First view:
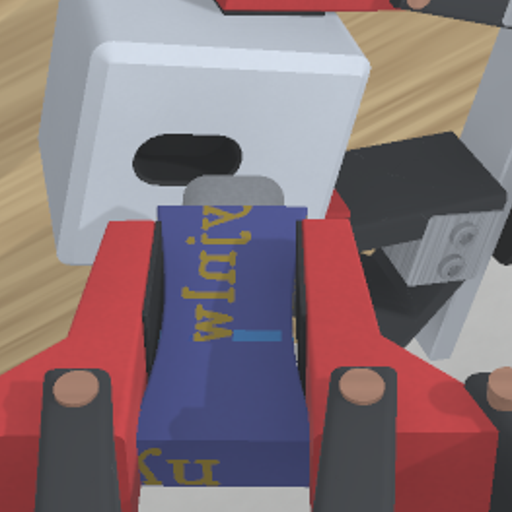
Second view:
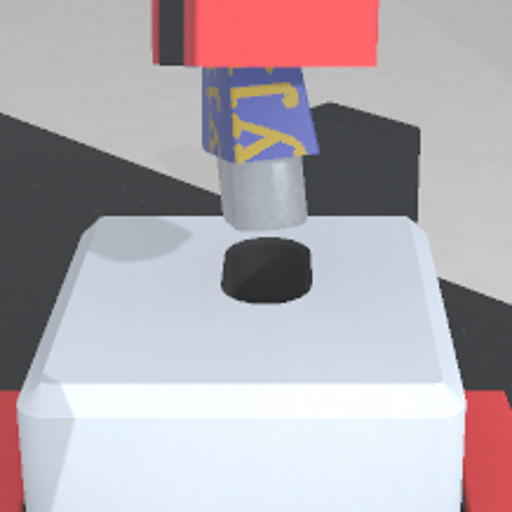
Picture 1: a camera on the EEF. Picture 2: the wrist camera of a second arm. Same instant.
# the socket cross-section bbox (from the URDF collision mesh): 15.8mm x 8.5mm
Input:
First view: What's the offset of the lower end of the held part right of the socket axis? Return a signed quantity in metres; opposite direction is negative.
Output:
0.0045
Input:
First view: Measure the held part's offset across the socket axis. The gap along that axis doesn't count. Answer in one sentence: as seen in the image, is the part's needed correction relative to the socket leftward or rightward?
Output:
Its needed correction is leftward.
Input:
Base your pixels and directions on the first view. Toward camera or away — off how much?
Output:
2.5 mm away from the camera.
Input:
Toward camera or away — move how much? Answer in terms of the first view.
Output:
2.5 mm toward the camera.
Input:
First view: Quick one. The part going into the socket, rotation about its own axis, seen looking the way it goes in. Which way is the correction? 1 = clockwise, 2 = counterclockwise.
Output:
1
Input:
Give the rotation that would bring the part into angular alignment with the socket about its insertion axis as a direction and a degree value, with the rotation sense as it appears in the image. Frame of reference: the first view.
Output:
clockwise 13 deg
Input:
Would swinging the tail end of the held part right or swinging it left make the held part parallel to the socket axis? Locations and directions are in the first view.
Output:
Right
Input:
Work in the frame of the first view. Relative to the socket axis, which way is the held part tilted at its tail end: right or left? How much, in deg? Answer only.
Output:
16° left
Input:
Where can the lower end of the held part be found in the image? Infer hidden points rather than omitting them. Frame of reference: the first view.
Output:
(233, 193)
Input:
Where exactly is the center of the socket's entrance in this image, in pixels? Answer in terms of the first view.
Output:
(188, 160)
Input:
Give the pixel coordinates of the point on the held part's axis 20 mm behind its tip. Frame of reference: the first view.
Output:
(229, 297)
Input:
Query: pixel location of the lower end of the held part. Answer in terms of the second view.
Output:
(264, 221)
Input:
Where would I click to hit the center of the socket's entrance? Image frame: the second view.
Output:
(267, 268)
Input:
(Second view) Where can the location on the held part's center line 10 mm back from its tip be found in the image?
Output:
(254, 123)
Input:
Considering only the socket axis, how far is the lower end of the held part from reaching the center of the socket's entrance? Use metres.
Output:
0.0077 m
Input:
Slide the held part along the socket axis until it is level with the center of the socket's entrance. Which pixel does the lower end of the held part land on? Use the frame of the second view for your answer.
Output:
(265, 290)
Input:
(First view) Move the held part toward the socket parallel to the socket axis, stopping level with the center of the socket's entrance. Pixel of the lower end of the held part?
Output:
(221, 161)
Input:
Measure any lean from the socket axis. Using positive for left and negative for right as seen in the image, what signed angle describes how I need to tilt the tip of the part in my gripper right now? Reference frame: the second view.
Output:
5°
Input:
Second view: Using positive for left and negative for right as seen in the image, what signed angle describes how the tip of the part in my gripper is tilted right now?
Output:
-5°
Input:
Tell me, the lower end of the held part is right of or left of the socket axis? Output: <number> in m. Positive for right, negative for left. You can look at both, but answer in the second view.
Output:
-0.0002
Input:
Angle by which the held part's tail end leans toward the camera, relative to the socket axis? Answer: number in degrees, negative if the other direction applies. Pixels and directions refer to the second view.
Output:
-15
